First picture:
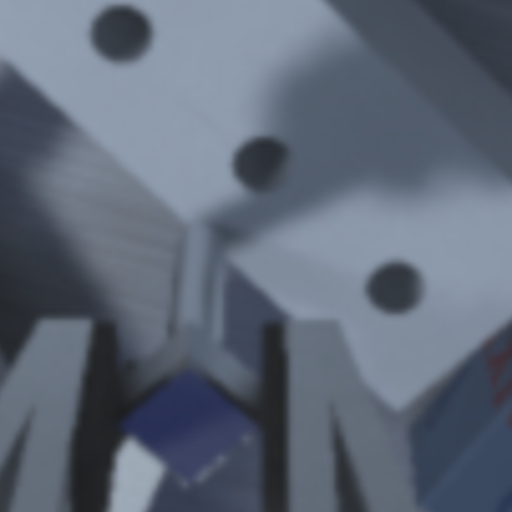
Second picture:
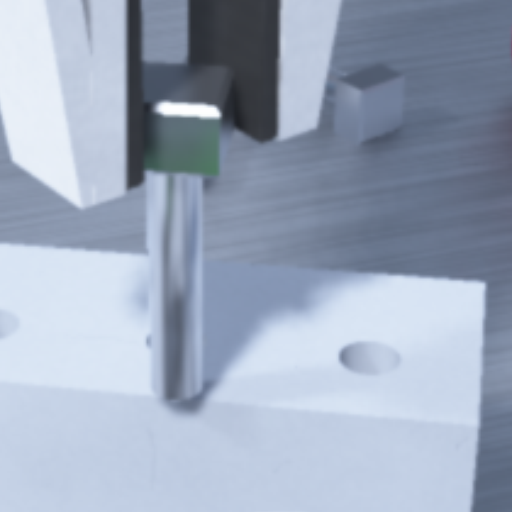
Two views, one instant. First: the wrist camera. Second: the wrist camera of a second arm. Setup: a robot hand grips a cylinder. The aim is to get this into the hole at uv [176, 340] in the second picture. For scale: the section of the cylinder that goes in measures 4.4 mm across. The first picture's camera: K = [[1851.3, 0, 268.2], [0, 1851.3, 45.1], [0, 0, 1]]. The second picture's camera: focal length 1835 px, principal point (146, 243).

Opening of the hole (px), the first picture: (262, 164)
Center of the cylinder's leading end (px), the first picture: (201, 247)
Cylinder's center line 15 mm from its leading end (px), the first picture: (194, 334)
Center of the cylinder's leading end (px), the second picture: (176, 387)
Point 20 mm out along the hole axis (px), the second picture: (175, 141)
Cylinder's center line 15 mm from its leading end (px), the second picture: (175, 233)
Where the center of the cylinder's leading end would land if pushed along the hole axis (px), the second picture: (176, 400)
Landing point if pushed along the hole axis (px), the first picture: (201, 240)
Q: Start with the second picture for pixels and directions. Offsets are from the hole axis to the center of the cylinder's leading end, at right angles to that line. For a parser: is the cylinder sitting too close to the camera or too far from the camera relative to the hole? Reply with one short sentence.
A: It is too close to the camera.
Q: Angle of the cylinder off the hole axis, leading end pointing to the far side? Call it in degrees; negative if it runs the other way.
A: 0
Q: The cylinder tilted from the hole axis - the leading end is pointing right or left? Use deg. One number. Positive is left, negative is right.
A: 0
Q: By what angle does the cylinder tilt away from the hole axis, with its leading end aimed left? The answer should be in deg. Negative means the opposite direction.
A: 0
